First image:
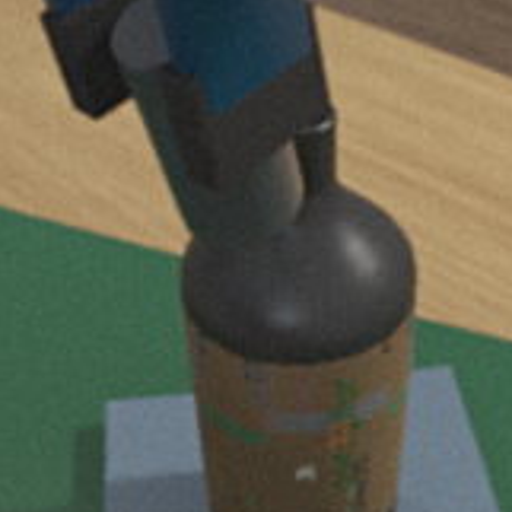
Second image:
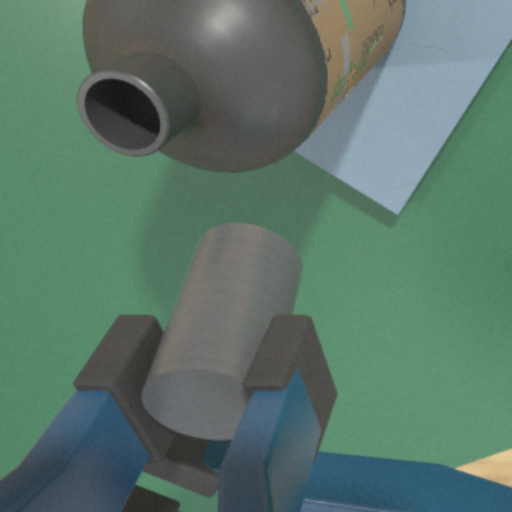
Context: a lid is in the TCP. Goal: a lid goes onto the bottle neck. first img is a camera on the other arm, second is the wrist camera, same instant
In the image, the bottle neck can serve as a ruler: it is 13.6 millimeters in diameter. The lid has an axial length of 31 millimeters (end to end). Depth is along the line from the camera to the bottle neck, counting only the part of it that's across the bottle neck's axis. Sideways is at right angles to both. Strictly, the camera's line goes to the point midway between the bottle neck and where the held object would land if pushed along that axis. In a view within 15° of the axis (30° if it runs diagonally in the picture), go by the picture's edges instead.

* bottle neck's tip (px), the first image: [294, 111]
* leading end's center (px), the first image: [241, 199]
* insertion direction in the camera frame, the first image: [0.05, 0.81, 0.59]
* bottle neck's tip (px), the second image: [122, 114]
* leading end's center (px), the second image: [250, 260]
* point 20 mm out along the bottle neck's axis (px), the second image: [48, 160]
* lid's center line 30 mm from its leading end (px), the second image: [208, 401]
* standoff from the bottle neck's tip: 2 mm
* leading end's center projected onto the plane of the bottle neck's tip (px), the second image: [255, 254]
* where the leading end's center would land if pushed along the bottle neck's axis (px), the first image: [242, 213]
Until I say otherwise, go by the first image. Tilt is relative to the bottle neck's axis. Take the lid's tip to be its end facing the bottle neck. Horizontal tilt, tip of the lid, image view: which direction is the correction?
Left
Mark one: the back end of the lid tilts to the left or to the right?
left
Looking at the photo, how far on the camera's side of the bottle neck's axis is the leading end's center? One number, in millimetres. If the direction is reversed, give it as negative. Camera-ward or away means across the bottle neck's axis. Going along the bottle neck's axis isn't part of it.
27
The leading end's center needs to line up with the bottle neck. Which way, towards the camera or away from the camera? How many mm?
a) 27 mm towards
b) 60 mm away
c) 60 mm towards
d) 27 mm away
d
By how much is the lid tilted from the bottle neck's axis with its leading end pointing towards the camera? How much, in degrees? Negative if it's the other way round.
-13.9
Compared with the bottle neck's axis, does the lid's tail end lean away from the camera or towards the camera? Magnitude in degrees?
towards, 13.9°
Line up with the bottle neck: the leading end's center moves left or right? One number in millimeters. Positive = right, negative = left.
8
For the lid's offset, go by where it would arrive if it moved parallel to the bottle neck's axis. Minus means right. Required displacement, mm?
-8 mm
